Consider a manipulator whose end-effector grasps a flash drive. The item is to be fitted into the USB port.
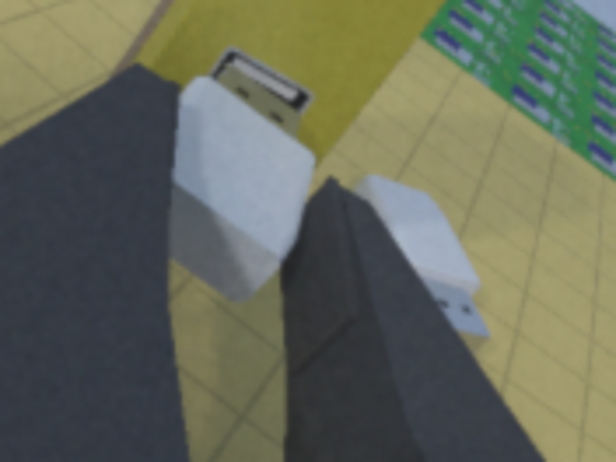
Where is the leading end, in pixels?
(256, 100)
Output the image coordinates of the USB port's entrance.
(260, 87)
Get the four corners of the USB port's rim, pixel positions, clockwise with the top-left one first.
(230, 48), (311, 95), (289, 124), (209, 78)
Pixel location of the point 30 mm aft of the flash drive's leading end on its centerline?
(212, 207)
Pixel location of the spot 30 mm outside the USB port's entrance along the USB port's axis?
(256, 213)
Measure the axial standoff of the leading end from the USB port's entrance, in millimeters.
2.8 mm
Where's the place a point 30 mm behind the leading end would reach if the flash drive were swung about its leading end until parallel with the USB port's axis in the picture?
(251, 231)
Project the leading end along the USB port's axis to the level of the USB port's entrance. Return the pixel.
(256, 90)
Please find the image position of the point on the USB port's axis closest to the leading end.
(260, 97)
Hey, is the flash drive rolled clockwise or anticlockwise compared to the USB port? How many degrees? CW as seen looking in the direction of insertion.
Clockwise, 3 degrees
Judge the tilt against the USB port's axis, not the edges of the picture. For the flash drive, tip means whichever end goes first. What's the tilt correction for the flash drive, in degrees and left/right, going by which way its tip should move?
8° left
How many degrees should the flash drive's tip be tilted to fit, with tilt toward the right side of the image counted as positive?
-8°
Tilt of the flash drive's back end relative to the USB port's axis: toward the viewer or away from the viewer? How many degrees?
Toward, 5 degrees
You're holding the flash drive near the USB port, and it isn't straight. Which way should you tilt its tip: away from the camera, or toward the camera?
toward
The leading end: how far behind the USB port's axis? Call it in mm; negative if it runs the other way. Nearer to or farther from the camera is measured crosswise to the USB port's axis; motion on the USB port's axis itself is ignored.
+0.6
